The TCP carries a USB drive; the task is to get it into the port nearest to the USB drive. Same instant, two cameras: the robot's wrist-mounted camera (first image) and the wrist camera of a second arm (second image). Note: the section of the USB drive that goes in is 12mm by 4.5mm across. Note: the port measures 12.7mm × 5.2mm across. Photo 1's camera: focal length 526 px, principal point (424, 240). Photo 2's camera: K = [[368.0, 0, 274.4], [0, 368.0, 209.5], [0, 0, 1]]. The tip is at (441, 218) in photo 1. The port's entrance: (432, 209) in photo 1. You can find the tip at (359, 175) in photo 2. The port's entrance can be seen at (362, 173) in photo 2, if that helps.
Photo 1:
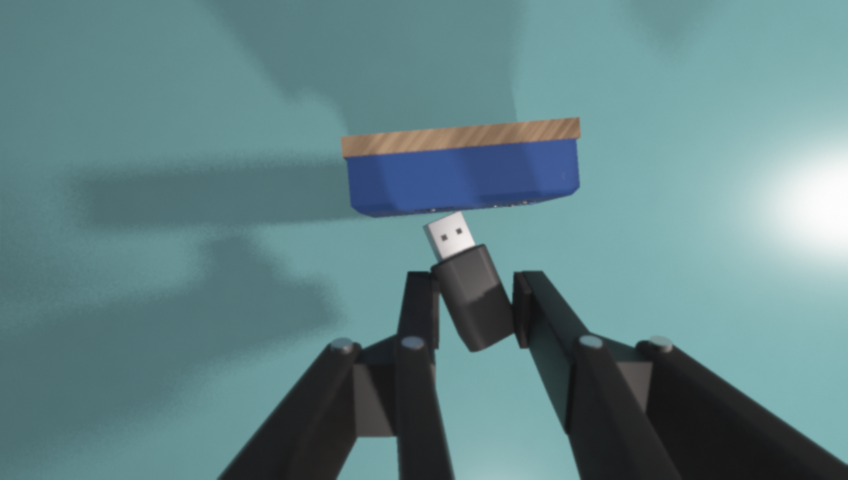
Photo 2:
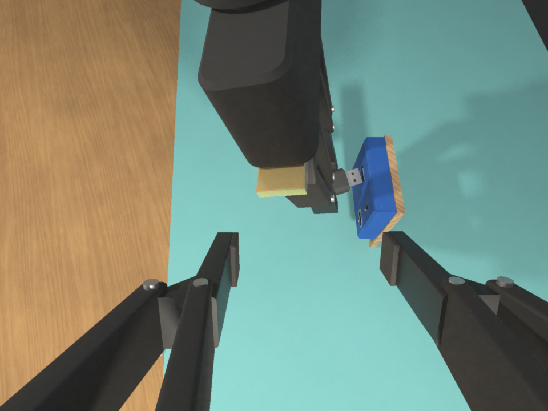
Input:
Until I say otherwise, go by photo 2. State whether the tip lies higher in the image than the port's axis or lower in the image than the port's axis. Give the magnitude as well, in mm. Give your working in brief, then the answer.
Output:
Tip at (359, 175), port at (362, 173)
Gap along the axis ≈ 3.0 mm
Pushed straight in, it lands at (363, 175)
Its miss has a component of 2.5 px down in the image
Scale that way ≈ 1.3 px/mm
Offset = 2.5 / 1.3 = 1.9 mm
Answer: 1.9 mm lower
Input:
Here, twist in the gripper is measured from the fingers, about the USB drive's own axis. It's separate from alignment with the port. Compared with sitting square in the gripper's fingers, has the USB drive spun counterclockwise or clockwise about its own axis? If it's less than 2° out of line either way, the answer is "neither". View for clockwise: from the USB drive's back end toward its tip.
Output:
Clockwise
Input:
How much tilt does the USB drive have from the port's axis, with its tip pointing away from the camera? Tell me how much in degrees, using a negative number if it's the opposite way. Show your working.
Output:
If it were straight, the USB drive would be seen about 76° from end-on
It's seen about 66° from end-on
Its back end leans 76 - 66 = 10° towards the camera, so its tip points away from the camera
Answer: 10
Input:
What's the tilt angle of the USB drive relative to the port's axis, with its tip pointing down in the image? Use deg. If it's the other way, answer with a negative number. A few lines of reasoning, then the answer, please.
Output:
Tip at (359, 175)
20 mm back along its center line: (335, 182)
If it were straight, that would be at (333, 175)
The difference has a component of 6.9 px down in the image
At about 1.31 px/mm, that's 6.9 / 1.31 = 5.3 mm
Its back end leans asin(5.3 / 20) = 15° that way, so its tip points up in the image
Answer: -15
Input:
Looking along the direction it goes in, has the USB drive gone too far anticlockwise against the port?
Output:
No
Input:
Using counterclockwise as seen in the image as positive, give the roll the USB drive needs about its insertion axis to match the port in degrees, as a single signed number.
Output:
21
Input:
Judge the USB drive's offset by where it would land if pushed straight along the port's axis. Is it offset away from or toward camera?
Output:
Toward
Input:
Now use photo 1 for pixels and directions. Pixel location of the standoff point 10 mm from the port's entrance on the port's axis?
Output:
(435, 242)
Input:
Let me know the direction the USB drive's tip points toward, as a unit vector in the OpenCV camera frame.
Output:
[-0.40, -0.92, 0.00]
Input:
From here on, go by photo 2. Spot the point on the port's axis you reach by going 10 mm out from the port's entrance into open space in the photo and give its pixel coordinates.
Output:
(349, 173)
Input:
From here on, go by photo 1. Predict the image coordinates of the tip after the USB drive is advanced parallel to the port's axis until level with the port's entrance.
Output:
(440, 208)
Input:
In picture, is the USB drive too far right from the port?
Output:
Yes
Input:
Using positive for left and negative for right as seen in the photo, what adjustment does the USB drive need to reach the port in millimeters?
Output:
+2.5 mm
